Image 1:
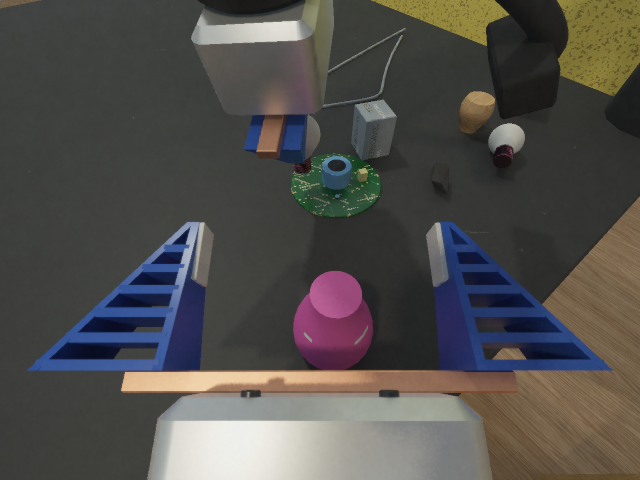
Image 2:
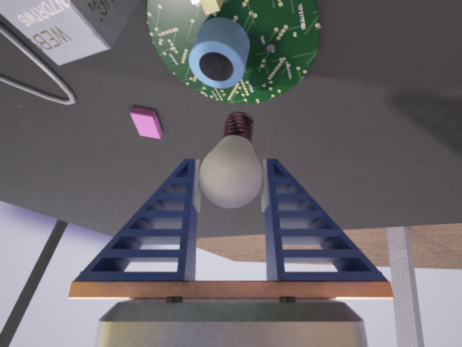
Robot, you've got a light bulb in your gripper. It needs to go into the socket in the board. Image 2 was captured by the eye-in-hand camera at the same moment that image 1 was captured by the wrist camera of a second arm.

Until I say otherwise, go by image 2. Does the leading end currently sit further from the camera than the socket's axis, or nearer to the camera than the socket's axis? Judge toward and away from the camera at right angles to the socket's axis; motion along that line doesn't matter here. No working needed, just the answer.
further

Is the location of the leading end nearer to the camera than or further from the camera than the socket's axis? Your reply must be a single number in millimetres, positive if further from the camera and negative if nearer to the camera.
23.0

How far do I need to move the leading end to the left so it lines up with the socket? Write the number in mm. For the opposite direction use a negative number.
15.9

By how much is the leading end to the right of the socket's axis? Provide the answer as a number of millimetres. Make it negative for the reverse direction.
15.9
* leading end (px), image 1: (302, 168)
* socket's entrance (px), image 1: (336, 165)
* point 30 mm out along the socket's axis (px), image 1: (338, 132)
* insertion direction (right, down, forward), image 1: [0.00, 0.59, 0.80]
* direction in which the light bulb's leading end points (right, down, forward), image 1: [0.00, 0.56, 0.83]
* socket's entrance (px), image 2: (216, 67)
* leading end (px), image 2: (240, 120)
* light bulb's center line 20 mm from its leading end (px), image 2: (234, 155)
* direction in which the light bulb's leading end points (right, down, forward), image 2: [0.15, -0.88, 0.45]
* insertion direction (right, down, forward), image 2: [0.18, -0.87, 0.45]
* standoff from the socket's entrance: 4.6 mm
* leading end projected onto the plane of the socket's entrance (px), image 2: (241, 113)
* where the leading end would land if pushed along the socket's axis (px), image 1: (302, 173)

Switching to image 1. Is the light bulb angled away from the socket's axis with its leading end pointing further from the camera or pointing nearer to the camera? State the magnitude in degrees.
2° further
